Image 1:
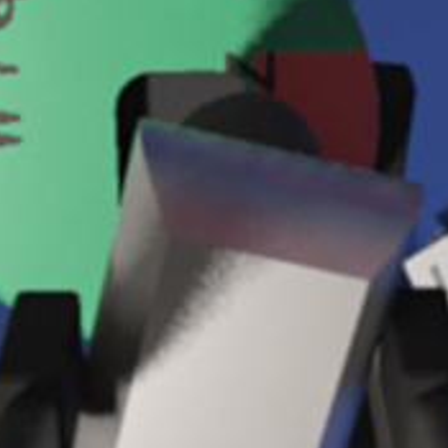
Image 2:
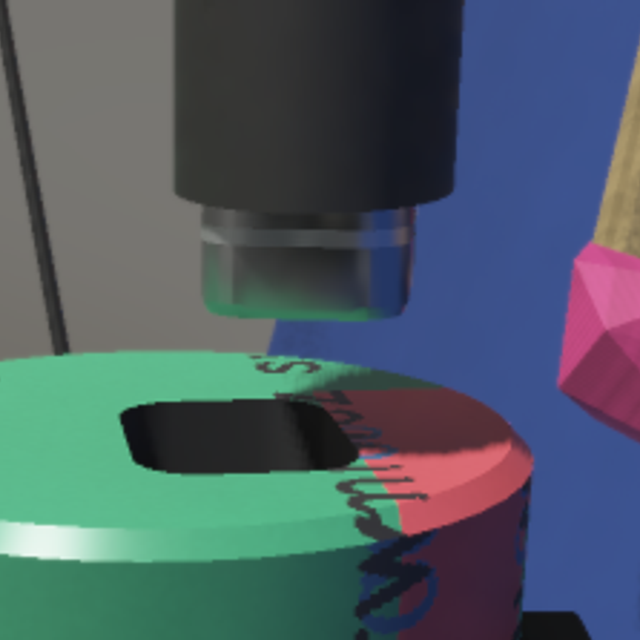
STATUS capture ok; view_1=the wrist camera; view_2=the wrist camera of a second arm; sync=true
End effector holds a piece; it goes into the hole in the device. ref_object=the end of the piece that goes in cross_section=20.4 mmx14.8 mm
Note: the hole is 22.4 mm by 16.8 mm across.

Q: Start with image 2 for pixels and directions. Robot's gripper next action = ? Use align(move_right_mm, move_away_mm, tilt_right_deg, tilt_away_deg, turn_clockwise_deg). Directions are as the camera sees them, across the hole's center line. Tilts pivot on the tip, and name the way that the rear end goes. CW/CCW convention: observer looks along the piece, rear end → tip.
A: align(-5.6, -0.9, 0, 0, -14)
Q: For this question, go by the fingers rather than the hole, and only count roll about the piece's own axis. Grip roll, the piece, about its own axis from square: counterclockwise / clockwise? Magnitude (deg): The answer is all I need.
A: Clockwise, 14 deg
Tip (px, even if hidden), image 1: [233, 189]
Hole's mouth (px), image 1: [186, 161]
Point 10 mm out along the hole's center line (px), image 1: [184, 188]
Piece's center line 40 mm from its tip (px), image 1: [235, 334]
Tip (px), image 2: [310, 295]
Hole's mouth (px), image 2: [234, 433]
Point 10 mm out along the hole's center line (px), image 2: [236, 302]
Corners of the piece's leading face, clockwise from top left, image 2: [232, 271], [409, 275], [401, 322], [200, 317]
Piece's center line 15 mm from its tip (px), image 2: [316, 83]
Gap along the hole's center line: 10 mm
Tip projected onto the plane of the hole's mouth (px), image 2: [307, 431]
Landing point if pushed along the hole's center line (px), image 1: [232, 160]
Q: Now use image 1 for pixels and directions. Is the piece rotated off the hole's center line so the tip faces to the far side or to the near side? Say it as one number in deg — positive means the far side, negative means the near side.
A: 0
